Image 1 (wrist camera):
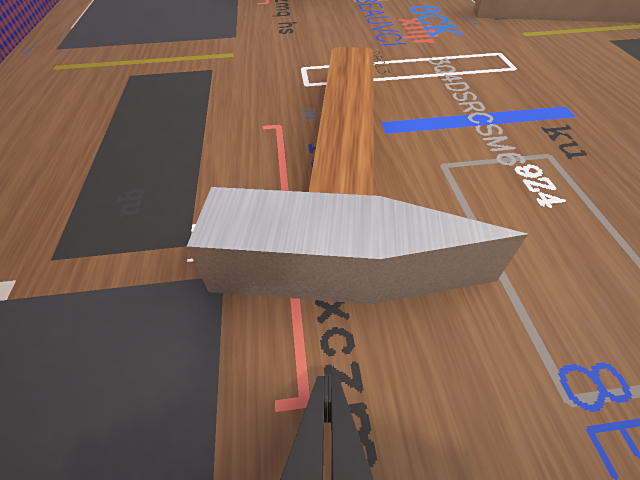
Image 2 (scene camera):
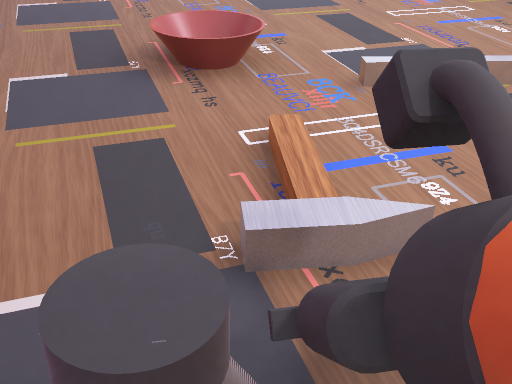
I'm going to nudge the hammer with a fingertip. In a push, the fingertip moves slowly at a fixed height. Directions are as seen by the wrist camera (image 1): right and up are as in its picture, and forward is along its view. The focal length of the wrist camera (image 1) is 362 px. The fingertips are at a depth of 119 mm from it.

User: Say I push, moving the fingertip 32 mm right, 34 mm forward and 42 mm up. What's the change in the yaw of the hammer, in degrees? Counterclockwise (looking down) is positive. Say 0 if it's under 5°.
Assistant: 23

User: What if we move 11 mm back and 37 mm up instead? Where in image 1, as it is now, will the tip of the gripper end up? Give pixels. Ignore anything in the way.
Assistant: (328, 275)

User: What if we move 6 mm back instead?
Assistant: (328, 391)
